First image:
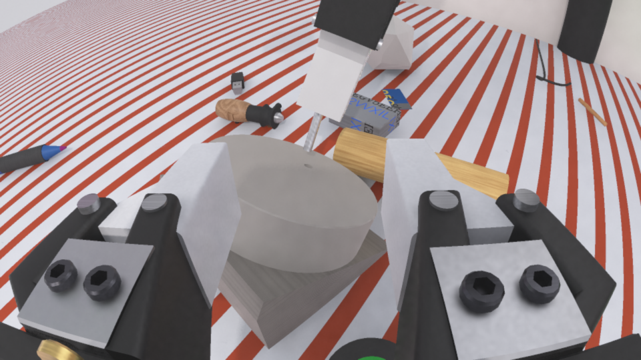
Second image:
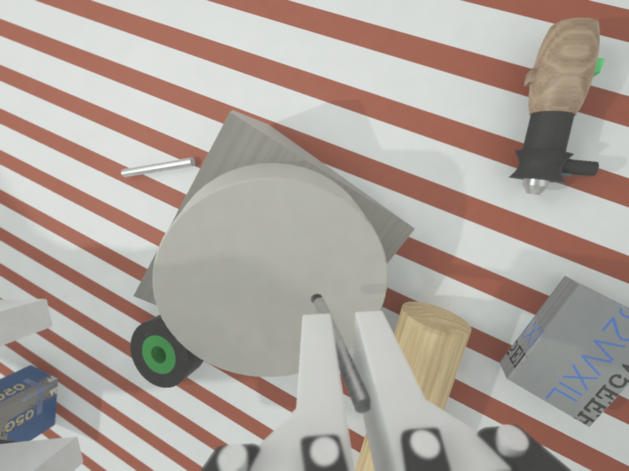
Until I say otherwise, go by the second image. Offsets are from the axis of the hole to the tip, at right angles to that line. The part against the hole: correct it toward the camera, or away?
away
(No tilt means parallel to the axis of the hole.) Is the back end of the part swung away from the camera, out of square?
No
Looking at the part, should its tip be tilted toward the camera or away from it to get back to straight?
toward
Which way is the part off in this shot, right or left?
It's off to the right.
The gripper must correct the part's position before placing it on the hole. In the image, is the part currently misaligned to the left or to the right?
To the right
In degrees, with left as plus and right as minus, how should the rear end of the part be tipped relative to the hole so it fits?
+7°
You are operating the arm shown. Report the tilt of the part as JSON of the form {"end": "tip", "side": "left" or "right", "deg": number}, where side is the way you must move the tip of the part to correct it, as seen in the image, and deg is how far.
{"end": "tip", "side": "right", "deg": 7}
